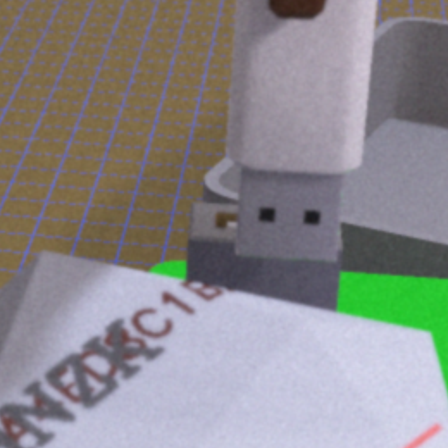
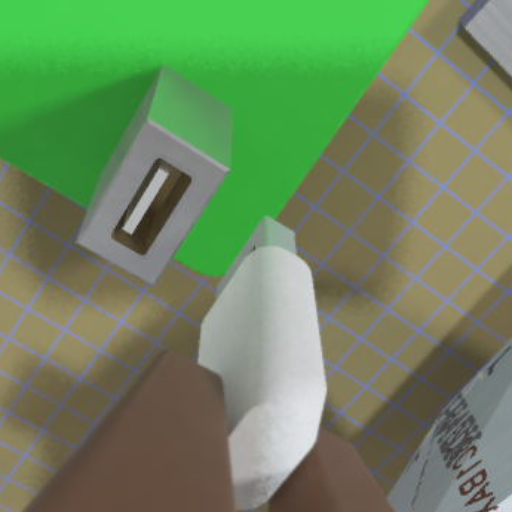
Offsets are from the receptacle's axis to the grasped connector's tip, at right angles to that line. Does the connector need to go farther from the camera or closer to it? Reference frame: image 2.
Closer to the camera, by 4.3 mm.
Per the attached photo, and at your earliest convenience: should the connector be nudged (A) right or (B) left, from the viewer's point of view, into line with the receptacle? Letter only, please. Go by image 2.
B
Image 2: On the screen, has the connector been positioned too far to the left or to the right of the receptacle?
It has been positioned too far to the right.
